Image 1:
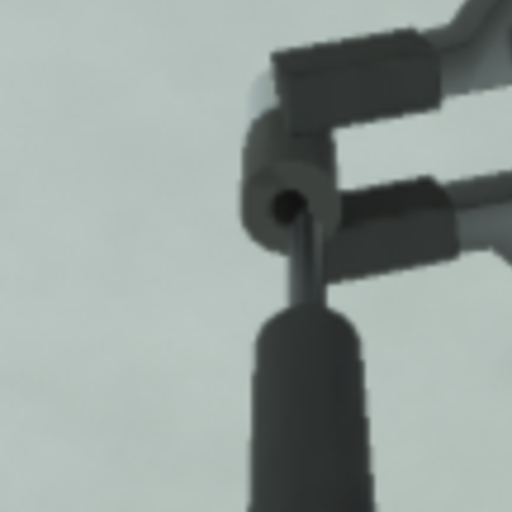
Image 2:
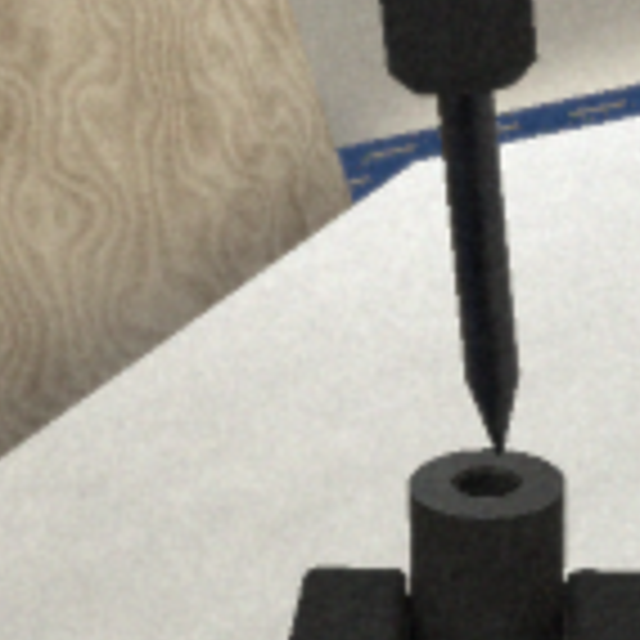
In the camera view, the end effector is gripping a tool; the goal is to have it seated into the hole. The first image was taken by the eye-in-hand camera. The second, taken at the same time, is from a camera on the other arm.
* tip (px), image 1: (304, 209)
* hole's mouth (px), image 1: (290, 208)
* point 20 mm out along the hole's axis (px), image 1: (290, 263)
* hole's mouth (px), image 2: (487, 481)
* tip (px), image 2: (499, 453)
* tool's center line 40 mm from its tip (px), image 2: (460, 49)
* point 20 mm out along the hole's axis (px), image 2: (487, 291)
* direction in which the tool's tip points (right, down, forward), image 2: [0.09, 0.97, 0.22]
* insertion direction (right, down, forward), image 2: [-0.01, 0.97, 0.24]
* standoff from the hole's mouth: 4.1 mm
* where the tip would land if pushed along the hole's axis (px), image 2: (499, 492)
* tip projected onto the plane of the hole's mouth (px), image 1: (304, 198)

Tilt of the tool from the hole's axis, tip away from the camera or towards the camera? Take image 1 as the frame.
towards

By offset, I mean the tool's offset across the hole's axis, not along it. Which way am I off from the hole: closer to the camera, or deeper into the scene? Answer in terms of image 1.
Closer to the camera.

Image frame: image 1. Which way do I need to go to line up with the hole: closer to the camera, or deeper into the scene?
Deeper into the scene.
